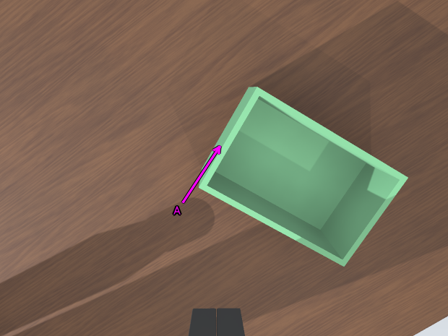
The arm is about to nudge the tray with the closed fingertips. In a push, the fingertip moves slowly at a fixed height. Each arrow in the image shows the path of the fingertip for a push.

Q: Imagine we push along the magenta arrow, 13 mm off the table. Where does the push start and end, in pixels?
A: From [183, 202] to [219, 146]

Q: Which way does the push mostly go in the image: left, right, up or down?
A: up

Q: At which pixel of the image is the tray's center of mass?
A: [292, 171]

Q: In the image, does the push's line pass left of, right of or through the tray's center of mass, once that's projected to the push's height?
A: Left of it

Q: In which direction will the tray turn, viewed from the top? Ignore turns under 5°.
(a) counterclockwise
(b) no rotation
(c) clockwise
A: c
